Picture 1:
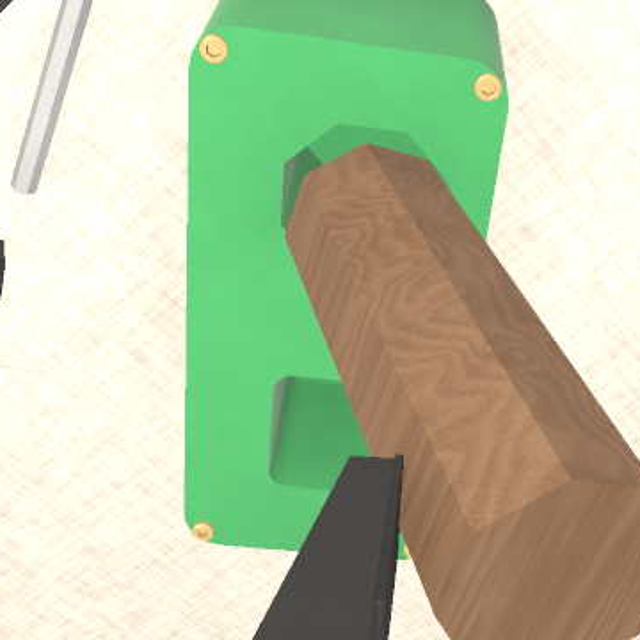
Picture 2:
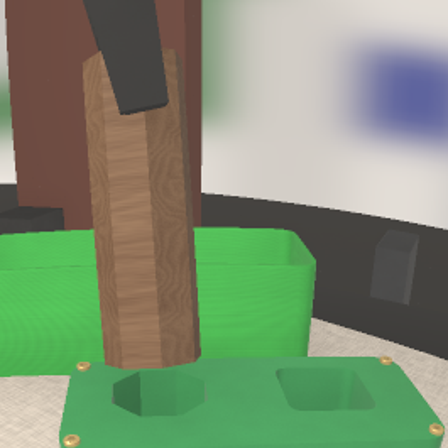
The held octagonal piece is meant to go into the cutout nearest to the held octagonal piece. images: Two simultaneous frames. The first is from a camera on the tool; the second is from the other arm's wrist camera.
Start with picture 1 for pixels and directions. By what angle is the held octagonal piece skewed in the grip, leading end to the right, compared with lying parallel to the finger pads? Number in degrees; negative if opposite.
-18
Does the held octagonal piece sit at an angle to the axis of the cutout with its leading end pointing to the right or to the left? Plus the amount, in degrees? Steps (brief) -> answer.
Leading end at (370, 224)
50 mm back along its center line: (430, 334)
If it were straight, that would be at (358, 341)
The difference has a component of 70.4 px to the right
At about 5.19 px/mm, that's 70.4 / 5.19 = 13.6 mm
Its back end leans asin(13.6 / 50) = 16° that way, so its leading end points to the left
Answer: left, 16°
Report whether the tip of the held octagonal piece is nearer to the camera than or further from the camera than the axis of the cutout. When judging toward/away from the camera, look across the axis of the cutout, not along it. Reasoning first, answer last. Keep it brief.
Picture 1: leading end at (370, 224), cutout at (364, 204)
Picture 2: leading end at (153, 359), cutout at (159, 391)
Let g be the gap along the axis, d the offset away from picture 1's camera, and s the offset to the right in picture 1
s ≈ 1.8 mm
In picture 1 it looks 4.2 mm out along the axis: 0.44 g + 0.9 d - 0.01 s = 4.2
In picture 2 it looks 13.0 mm out along the axis: 0.88 g + 0.01 d + 0.48 s = 13.0
Solving: g = 13.8 mm, d = -2.1 mm
Answer: nearer
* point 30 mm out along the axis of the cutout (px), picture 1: (358, 265)
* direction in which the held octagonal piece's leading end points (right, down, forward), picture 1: [-0.32, -0.54, 0.78]
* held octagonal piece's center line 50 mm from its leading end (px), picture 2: (144, 235)
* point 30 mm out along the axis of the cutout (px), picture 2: (157, 324)
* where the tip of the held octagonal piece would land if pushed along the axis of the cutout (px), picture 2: (154, 389)
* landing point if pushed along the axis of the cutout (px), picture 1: (373, 198)
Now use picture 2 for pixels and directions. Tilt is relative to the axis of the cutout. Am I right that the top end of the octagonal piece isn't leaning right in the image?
Yes
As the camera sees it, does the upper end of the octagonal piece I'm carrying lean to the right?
No
